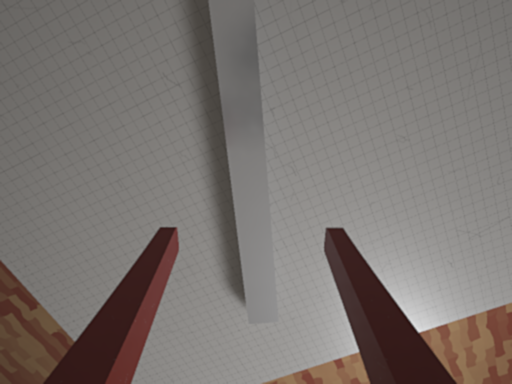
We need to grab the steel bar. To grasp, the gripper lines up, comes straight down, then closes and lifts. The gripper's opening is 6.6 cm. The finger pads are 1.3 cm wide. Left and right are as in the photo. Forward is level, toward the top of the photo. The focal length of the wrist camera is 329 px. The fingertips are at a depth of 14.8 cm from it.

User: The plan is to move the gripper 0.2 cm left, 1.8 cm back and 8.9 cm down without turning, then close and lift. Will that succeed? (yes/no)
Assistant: yes

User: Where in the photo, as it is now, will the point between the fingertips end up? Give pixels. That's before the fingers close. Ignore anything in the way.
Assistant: [249, 195]

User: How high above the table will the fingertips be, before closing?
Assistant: 1.0 cm

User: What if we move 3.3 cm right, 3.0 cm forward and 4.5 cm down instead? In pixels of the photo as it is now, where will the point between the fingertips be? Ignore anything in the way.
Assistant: [313, 146]

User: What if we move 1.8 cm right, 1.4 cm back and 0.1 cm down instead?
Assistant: [290, 261]

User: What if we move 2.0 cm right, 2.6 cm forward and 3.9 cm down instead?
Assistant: [290, 156]

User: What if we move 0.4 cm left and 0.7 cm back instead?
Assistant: [243, 250]
